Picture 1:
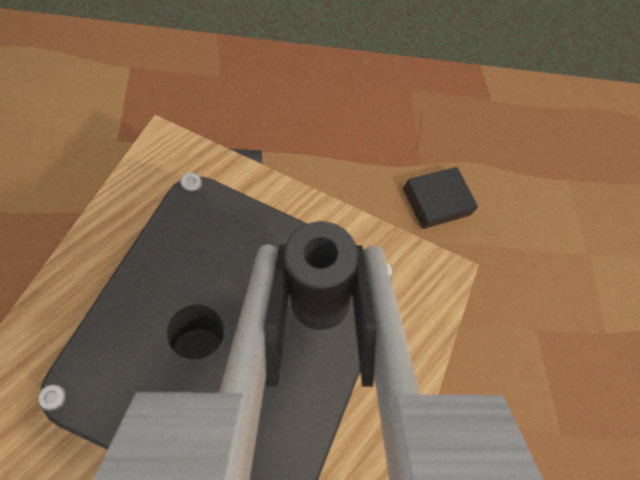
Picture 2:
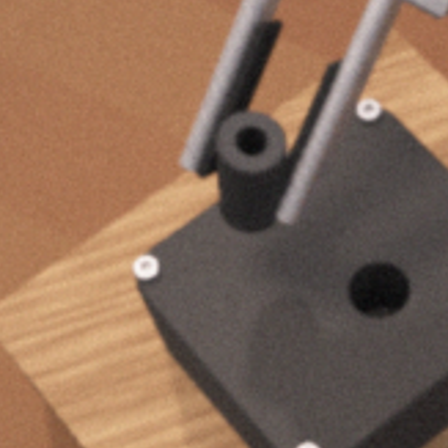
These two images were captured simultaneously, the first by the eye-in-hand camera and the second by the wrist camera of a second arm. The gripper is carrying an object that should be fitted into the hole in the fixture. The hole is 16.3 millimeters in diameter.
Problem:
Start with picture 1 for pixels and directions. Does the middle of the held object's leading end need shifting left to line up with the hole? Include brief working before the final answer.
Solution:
Tip at [320, 301], hole at [195, 331]
Gap along the axis ≈ 23.2 mm
Pushed straight in, it lands at [307, 325]
Its miss has a component of 107.9 px right
Scale that way ≈ 3.39 px/mm
Offset = 107.9 / 3.39 = 31.8 mm
=> Yes
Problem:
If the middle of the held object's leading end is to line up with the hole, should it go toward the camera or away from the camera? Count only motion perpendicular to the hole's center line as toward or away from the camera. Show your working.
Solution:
Picture 1: tip at [320, 301], hole at [195, 331]
Picture 2: tip at [250, 203], hole at [379, 289]
Let g be the gap along the axis, d the offset away from picture 1's camera, and s the offset to the right in picture 1
s ≈ 31.8 mm
In picture 1 it looks 2.8 mm out along the axis: 0.27 g + 0.9 d - 0.35 s = 2.8
In picture 2 it looks 23.7 mm out along the axis: 0.46 g - 0.67 d + 0.59 s = 23.7
Solving: g = 23.2 mm, d = 8.5 mm
=> Toward
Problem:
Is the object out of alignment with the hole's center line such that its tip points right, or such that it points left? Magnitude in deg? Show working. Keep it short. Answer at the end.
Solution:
Tip at [320, 301]
30 mm back along its center line: [320, 255]
If it were straight, that would be at [344, 257]
The difference has a component of 23.1 px left
At about 4.62 px/mm, that's 23.1 / 4.62 = 5.0 mm
Its rear end leans asin(5.0 / 30) = 10° that way, so its tip points right
=> 10° right
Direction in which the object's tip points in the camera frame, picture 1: [-0.01, 0.42, 0.91]
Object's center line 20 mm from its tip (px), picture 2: [251, 165]
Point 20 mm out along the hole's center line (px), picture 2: [375, 252]
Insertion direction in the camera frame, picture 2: [0.01, 0.34, 0.94]
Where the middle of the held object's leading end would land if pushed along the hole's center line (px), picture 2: [262, 249]
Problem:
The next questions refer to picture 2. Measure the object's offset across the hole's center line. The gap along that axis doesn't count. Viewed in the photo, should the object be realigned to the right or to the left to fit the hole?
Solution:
Right
